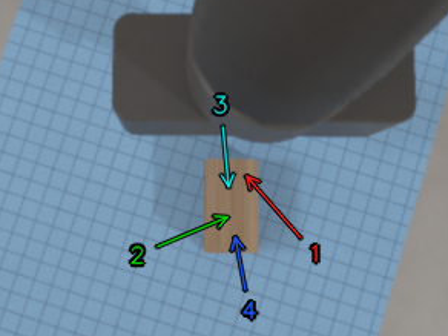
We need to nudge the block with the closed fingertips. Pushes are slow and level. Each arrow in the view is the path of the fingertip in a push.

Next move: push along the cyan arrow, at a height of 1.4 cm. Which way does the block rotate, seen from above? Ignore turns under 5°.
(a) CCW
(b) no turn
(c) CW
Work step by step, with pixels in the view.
The push goes from (222, 126) to (228, 186).
In the view, it goes mostly down.
The center of mass is at (230, 205).
The push's line passes through the center of mass.
Pushing down, through the center of mass, slides it with almost no turn.
Answer: b
